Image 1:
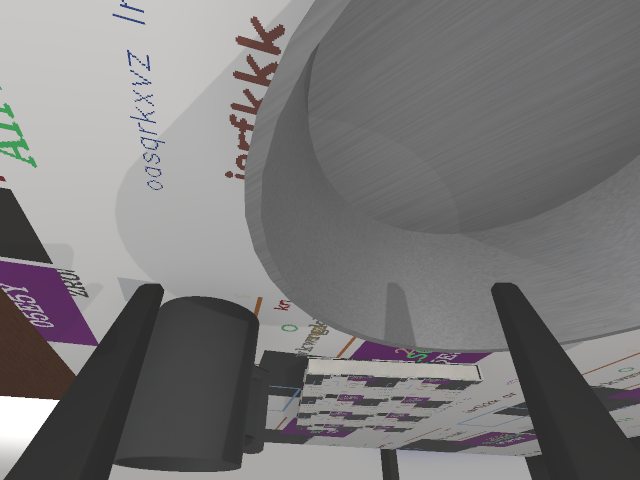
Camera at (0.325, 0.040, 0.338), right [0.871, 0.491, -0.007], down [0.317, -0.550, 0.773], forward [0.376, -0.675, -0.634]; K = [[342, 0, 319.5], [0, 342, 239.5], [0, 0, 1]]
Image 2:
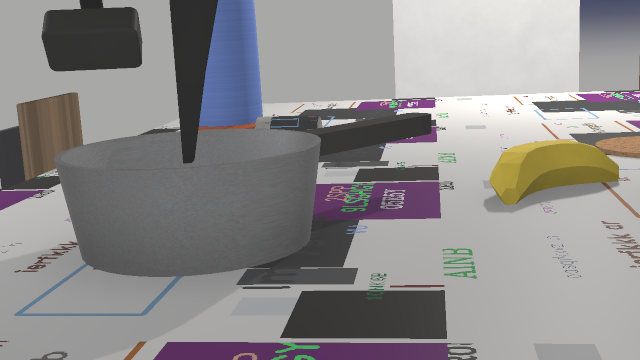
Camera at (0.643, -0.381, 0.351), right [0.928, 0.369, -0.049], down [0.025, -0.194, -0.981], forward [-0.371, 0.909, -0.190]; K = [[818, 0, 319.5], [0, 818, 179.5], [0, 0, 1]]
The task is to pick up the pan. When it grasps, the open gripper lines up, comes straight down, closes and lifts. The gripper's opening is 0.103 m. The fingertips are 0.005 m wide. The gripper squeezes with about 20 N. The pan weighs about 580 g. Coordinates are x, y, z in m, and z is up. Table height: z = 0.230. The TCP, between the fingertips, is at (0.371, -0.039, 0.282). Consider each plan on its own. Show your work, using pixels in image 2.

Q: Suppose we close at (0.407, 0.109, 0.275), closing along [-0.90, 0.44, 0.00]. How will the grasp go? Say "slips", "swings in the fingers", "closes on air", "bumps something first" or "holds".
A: Open fingertips: (223, 134) and (320, 146)
Their height above the table: 0.045 m
Way in: clear.
The fingers overlap it by 0.007 m from their tips.
Width at the pads: 0.024 m
Once gripped, the pads press on it about 15° from head-on.
Weight: about 580 g
Center of mass: (208, 204), 0.077 m horizontally from the middle of where it's gripped
That's more twist than the pads can resist.
Answer: swings in the fingers

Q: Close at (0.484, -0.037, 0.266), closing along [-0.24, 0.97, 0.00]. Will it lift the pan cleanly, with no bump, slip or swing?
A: Open fingertips: (263, 235) and (302, 185)
Their height above the table: 0.036 m
Way in: a finger hits the pan at (303, 148).
Answer: No
